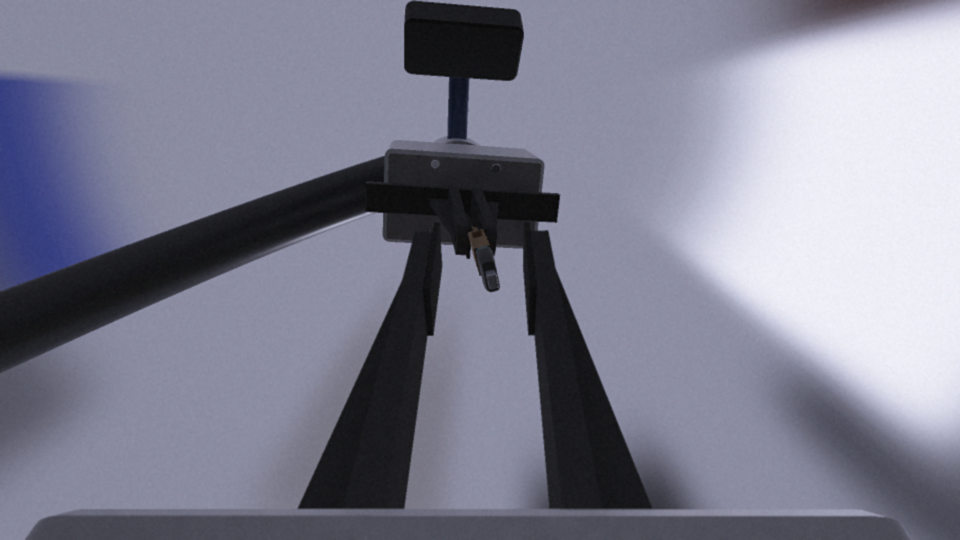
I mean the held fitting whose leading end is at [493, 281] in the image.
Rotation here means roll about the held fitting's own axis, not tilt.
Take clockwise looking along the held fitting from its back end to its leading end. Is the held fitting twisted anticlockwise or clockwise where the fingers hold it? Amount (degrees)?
16° clockwise
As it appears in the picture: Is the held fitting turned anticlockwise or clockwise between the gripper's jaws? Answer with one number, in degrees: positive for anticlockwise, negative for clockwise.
16
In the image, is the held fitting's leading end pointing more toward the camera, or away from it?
Toward
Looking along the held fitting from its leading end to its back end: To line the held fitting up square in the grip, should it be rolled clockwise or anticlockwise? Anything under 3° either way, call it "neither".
Clockwise
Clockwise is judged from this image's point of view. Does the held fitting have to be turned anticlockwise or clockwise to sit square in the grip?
Clockwise
